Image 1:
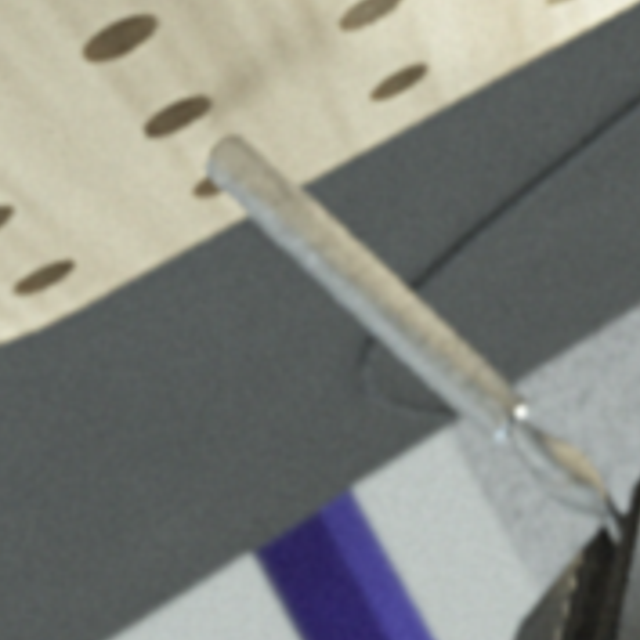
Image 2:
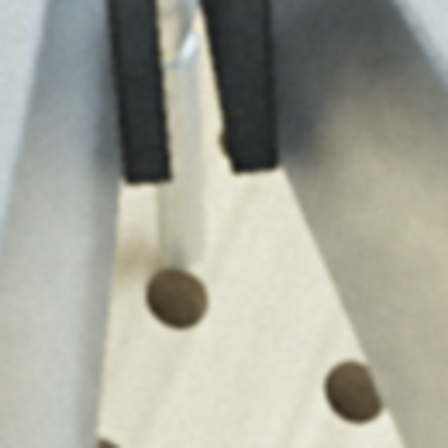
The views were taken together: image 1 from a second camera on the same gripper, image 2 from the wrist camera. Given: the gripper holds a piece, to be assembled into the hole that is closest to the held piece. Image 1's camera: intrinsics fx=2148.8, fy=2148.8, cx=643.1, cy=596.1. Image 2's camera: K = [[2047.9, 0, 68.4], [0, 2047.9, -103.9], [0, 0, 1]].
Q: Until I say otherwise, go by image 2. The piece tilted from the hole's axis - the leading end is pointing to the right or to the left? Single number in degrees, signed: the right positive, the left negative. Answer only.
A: 16.5

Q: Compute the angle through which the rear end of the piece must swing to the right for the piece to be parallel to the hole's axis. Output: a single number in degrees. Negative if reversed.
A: 16.5

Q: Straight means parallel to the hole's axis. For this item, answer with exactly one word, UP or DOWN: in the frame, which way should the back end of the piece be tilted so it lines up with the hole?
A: DOWN

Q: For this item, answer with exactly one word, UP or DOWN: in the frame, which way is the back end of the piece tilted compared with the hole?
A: UP

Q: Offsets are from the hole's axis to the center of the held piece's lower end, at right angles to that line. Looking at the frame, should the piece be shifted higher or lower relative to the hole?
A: Lower

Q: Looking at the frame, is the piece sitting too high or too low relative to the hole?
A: Too high

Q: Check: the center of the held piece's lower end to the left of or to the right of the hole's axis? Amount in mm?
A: 0.2 mm left
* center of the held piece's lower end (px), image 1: [220, 151]
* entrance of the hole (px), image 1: [177, 117]
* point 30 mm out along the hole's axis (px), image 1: [416, 546]
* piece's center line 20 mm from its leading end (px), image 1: [452, 368]
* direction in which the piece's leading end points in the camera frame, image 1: [-0.72, -0.68, 0.11]
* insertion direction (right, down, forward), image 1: [-0.49, -0.87, 0.08]
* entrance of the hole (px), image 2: [177, 298]
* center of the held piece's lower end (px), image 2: [182, 249]
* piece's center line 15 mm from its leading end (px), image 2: [176, 134]
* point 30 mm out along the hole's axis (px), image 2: [317, 99]
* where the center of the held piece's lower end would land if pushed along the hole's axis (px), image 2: [173, 262]
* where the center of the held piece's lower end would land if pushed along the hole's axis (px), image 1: [203, 119]
